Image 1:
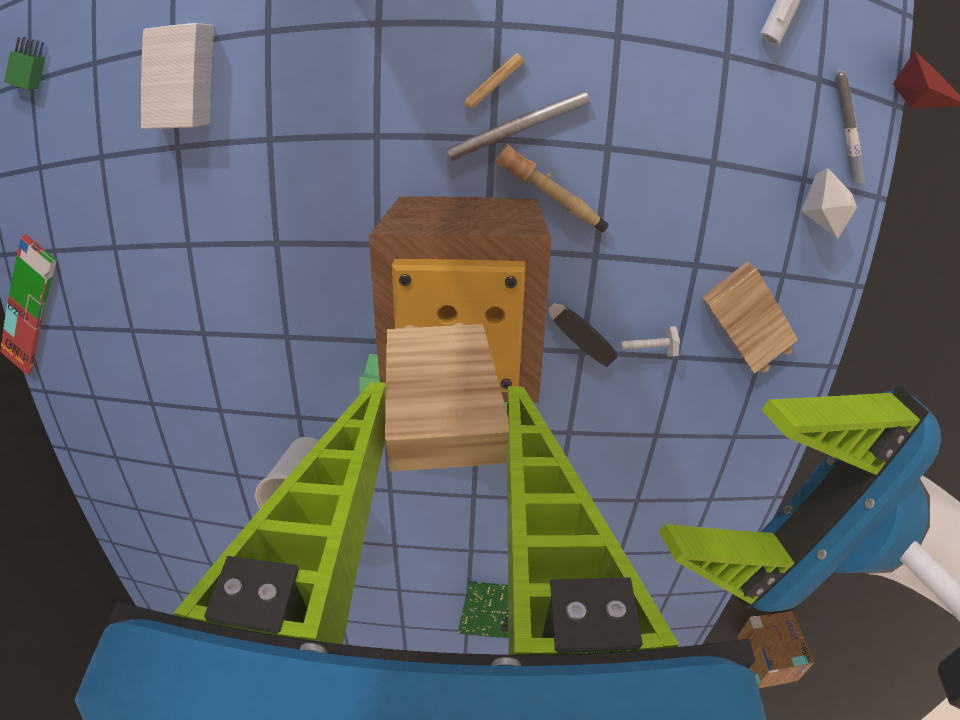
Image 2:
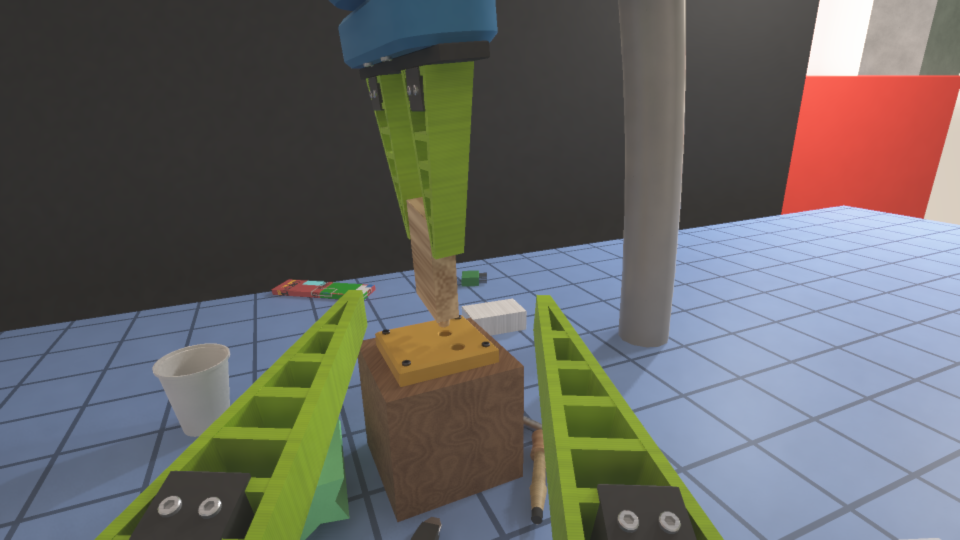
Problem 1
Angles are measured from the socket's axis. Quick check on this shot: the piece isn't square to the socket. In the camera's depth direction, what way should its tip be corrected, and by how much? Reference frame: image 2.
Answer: Toward the camera, 10°
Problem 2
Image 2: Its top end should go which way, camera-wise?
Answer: Away from the camera.
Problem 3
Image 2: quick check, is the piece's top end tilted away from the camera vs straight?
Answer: no
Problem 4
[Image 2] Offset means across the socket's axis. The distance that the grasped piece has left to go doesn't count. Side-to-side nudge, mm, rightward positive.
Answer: 7 mm
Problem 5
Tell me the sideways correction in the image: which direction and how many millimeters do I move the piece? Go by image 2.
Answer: Right, 7 mm
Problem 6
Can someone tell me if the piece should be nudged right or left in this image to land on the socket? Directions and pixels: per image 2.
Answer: It should be nudged right.
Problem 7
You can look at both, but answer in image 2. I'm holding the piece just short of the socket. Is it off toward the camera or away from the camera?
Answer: It's off away from the camera.
